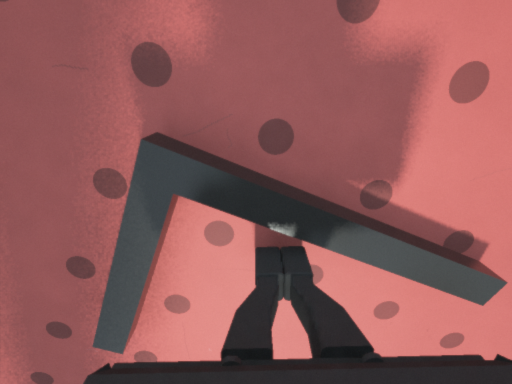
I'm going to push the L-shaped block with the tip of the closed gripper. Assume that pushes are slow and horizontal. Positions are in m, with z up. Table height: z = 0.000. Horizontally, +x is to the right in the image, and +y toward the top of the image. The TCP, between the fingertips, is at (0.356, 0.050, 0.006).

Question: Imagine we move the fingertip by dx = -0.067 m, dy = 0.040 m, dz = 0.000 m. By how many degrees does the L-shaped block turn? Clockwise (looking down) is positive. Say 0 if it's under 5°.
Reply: 0
